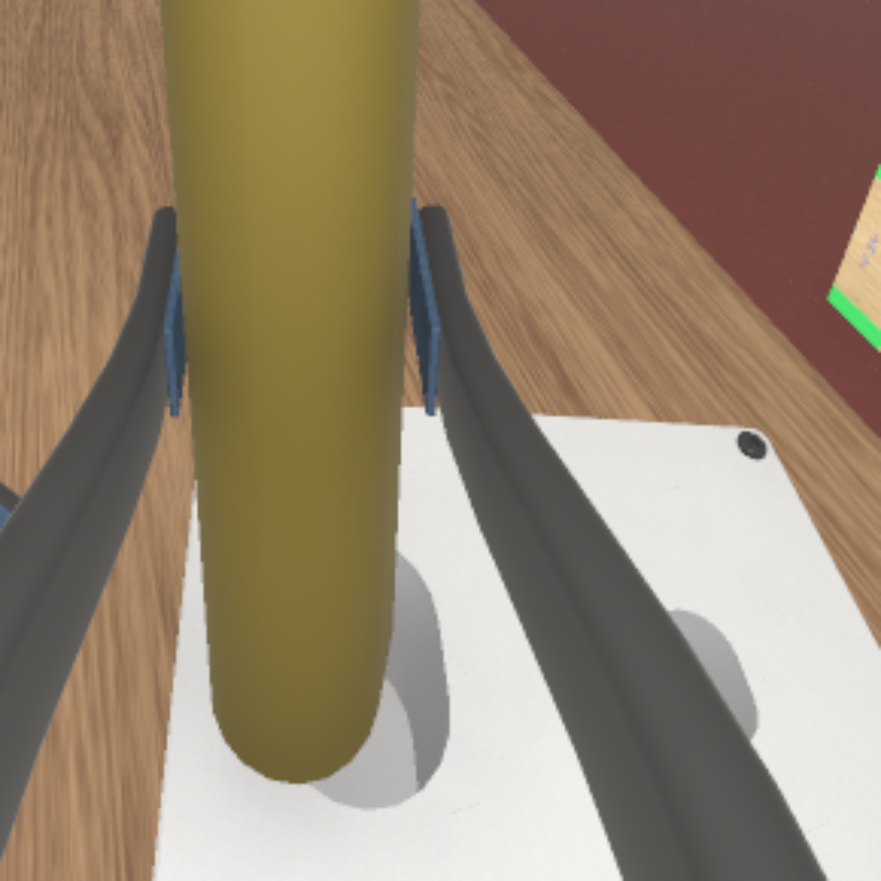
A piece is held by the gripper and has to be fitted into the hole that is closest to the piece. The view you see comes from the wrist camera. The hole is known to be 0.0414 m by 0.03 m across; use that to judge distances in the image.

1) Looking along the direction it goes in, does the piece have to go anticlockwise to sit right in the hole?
Yes
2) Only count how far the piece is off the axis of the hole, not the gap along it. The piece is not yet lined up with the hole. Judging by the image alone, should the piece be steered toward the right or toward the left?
Toward the right
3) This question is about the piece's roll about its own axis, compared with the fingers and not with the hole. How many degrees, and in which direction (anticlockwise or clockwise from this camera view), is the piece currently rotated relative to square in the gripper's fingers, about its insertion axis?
17°, clockwise
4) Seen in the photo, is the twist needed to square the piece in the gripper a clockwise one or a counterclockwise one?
It's a counterclockwise twist.
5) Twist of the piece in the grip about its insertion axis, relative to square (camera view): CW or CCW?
CW
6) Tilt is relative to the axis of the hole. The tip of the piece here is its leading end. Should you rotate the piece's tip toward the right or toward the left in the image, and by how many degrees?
Toward the left, 5°
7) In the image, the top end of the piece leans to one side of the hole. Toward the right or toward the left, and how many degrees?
Toward the left, 5°
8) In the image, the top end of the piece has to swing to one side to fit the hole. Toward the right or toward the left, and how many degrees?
Toward the right, 5°
